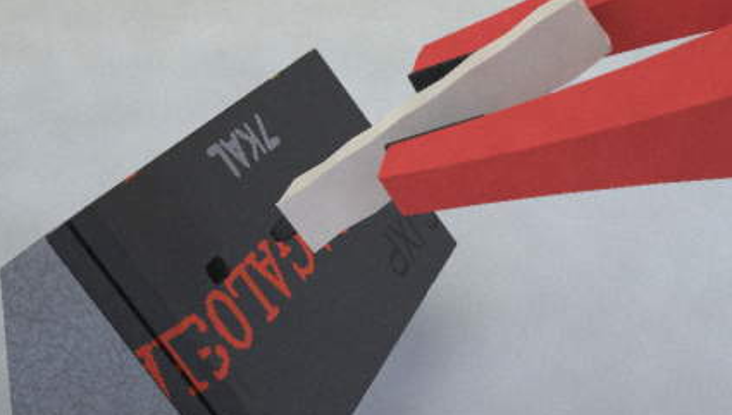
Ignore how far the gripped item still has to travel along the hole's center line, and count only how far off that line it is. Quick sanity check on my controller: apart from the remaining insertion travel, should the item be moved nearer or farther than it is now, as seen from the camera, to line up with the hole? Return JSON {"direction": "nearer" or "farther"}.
{"direction": "nearer"}

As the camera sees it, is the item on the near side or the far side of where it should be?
the far side

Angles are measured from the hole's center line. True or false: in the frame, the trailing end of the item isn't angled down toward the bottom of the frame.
True

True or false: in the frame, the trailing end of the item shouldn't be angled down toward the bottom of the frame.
False

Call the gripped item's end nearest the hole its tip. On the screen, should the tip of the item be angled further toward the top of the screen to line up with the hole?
Yes

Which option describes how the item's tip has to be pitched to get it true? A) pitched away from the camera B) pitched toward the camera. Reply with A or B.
A

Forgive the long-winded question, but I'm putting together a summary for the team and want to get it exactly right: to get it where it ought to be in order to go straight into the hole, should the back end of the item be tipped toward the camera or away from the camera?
Toward

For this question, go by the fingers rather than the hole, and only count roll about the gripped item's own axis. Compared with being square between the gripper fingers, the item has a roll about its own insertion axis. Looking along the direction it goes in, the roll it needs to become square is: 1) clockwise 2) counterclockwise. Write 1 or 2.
2
